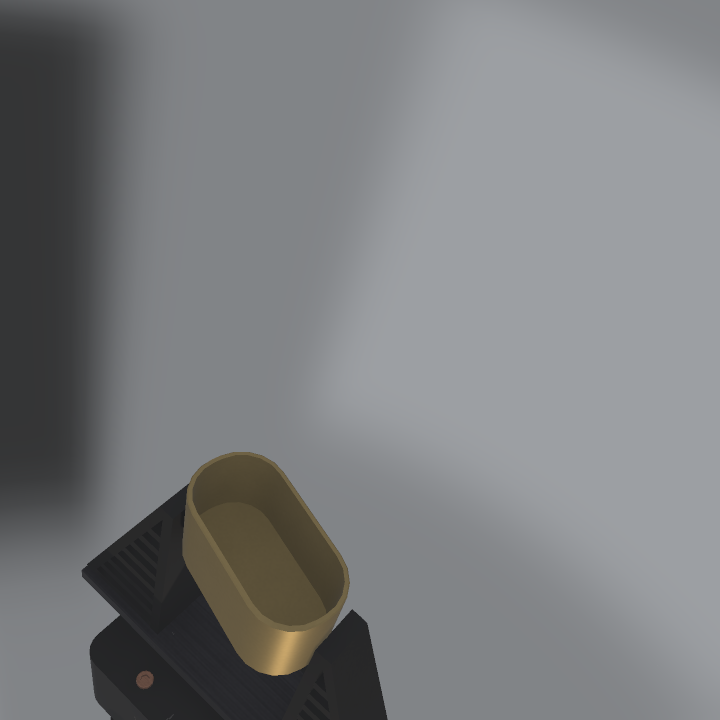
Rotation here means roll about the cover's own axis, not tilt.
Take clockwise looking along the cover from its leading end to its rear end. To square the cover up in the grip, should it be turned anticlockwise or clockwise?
anticlockwise
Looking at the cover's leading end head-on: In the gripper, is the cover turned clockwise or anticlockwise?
clockwise
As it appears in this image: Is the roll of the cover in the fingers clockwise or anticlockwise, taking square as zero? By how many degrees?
clockwise, 16 degrees
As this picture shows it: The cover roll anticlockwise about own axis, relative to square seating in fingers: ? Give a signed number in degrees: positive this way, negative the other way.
-16
